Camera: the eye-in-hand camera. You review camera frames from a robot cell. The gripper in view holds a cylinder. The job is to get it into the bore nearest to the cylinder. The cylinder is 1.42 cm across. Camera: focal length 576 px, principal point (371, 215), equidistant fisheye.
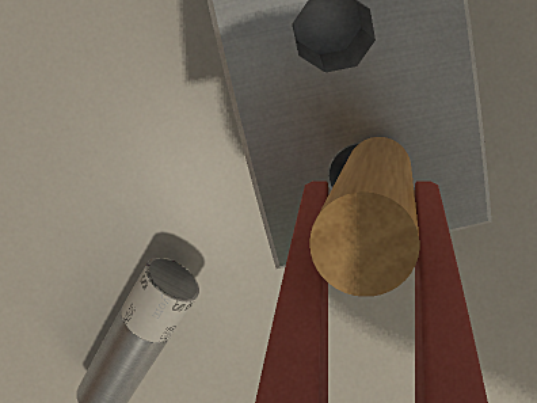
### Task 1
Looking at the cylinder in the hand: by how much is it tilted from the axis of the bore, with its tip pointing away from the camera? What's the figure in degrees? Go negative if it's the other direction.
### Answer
13

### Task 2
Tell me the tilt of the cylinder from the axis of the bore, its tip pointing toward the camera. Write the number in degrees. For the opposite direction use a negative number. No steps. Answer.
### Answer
-13

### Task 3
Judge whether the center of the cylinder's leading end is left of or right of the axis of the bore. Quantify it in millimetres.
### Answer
Right, 4.3 mm

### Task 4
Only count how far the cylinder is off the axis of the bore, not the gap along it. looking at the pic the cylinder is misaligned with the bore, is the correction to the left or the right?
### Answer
to the left

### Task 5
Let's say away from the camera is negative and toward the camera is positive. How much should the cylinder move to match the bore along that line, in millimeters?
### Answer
-1.1 mm

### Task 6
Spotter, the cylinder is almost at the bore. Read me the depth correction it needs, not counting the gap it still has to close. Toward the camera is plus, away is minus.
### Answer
-1.1 mm

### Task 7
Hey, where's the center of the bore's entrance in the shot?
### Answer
(361, 175)

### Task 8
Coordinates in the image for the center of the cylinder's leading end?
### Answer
(379, 168)

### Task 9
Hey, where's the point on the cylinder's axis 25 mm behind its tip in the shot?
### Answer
(374, 193)

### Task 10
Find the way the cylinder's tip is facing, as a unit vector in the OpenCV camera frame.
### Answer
[0.05, -0.26, 0.96]

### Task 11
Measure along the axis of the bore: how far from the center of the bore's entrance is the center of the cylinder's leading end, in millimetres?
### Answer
2.9 mm

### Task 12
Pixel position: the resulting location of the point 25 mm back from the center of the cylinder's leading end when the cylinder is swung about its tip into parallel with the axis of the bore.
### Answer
(399, 215)

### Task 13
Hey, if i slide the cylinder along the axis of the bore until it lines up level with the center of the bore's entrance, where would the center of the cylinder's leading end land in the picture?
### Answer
(377, 164)
